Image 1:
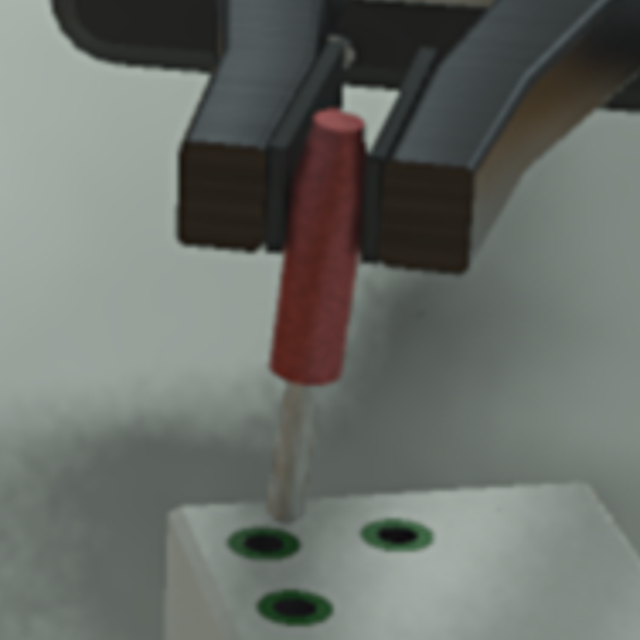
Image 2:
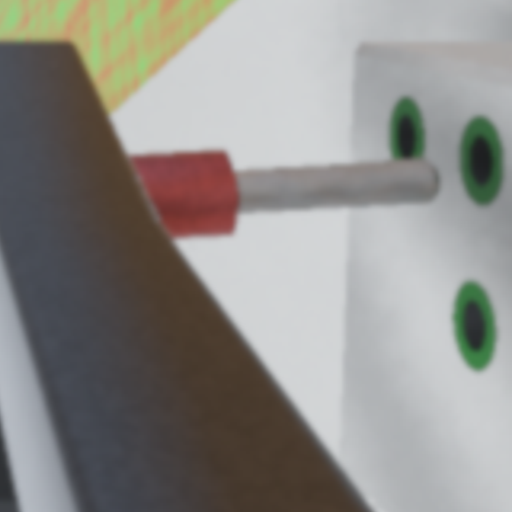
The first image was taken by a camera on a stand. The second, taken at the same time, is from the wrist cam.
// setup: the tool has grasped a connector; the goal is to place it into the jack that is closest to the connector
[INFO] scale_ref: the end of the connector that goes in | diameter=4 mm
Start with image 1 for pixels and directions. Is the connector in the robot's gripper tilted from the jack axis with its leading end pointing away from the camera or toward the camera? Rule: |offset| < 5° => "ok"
ok

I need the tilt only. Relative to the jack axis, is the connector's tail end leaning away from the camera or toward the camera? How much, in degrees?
Toward, 2°

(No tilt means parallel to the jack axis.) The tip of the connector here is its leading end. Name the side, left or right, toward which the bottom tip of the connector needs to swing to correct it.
right

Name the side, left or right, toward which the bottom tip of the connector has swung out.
left

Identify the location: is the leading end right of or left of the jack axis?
Right

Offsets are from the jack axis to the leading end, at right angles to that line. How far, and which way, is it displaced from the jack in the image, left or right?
2.1 mm right
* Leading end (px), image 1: (284, 516)
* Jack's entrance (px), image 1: (263, 543)
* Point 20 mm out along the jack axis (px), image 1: (271, 376)
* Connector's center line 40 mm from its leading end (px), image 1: (331, 178)
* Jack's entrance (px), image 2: (481, 160)
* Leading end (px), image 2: (433, 180)
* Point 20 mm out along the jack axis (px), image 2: (252, 161)
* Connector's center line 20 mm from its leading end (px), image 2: (203, 193)
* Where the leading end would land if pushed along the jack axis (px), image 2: (475, 180)
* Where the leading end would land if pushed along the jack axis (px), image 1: (283, 546)

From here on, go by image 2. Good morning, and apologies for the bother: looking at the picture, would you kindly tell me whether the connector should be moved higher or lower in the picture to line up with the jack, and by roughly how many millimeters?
Higher, by 1.7 mm

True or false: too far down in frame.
True
